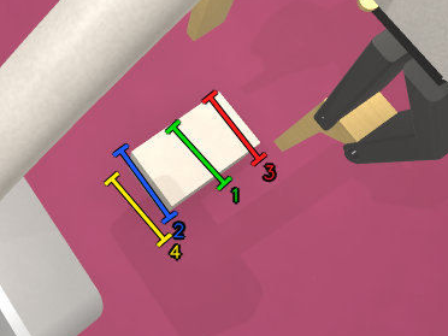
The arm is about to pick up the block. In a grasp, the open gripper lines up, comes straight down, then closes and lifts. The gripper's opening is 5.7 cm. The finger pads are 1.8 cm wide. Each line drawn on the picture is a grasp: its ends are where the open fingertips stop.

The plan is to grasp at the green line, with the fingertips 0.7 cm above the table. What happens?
It's held firmly, and lifts cleanly.
